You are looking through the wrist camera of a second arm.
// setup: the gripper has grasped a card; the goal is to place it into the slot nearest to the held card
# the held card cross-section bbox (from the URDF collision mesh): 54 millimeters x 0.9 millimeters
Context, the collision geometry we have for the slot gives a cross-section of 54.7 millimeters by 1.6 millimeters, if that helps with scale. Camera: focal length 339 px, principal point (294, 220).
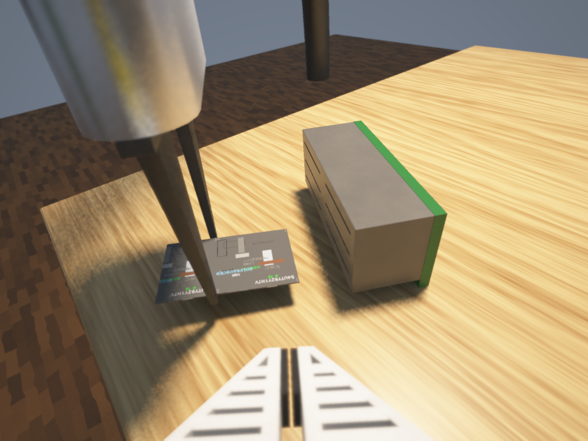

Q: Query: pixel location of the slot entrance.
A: (336, 245)
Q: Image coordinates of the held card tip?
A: (292, 253)
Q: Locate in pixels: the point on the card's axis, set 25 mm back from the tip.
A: (255, 258)
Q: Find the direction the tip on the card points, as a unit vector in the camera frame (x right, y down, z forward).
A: [0.99, -0.13, 0.11]
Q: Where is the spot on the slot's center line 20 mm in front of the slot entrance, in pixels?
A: (307, 250)
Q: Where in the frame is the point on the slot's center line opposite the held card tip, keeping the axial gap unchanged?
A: (292, 253)
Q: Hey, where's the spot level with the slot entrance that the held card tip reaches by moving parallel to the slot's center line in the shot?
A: (336, 245)
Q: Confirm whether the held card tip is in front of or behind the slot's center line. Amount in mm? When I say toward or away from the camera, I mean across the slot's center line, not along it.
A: Unclear from this view: probably between 3 mm in front and 11 mm behind. A closer look or another angle would help.
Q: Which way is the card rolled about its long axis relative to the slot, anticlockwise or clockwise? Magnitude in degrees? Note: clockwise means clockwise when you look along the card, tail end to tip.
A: 1° anticlockwise
